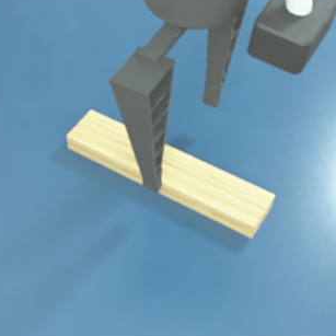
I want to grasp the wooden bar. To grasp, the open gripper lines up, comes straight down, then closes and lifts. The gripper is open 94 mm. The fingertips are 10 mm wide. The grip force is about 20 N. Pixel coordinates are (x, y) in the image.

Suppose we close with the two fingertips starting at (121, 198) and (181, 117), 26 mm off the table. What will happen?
The fingers miss it, and close on air.
